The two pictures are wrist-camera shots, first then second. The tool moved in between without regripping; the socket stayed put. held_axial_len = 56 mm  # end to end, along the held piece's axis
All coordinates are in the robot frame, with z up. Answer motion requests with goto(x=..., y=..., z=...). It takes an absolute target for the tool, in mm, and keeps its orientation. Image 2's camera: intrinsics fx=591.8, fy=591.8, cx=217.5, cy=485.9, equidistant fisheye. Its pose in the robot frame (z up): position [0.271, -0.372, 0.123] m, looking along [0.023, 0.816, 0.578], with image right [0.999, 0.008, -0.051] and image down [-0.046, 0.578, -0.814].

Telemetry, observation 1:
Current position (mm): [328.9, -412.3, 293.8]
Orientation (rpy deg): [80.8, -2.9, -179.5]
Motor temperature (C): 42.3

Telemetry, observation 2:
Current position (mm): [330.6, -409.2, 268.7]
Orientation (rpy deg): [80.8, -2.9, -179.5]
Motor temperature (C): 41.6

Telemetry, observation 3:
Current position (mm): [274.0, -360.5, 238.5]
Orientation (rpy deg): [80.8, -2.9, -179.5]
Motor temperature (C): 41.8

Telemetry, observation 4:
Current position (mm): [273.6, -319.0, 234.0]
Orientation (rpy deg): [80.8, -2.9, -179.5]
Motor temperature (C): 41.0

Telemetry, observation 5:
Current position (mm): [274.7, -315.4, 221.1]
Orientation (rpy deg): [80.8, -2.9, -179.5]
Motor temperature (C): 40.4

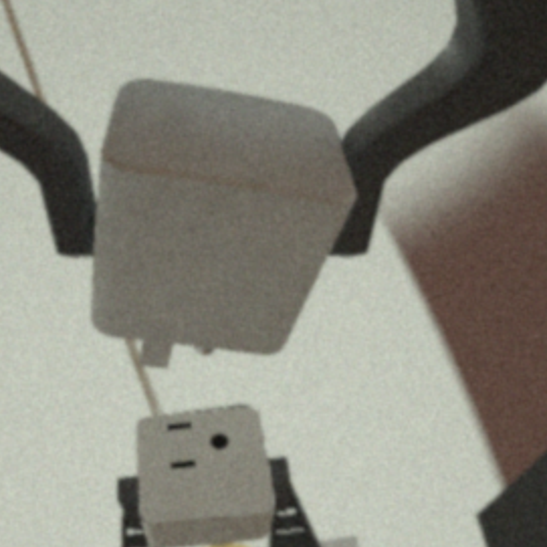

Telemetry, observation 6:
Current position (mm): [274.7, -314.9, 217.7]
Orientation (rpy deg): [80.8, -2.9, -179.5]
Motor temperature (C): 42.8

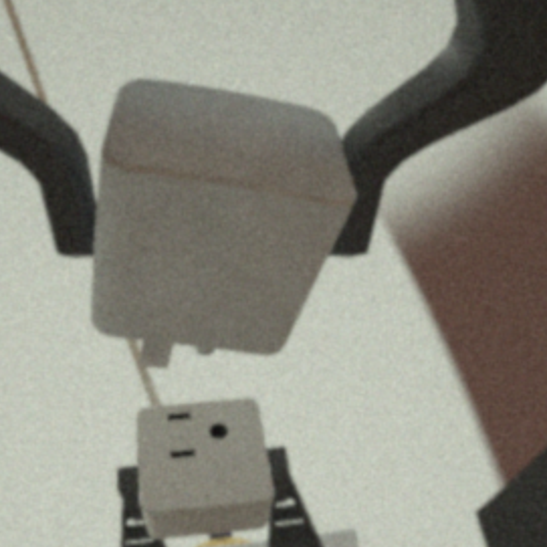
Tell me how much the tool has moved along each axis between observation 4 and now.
[1.1, 4.1, -16.3]
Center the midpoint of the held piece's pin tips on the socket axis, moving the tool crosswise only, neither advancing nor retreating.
goto(x=278.2, y=-315.4, z=221.0)
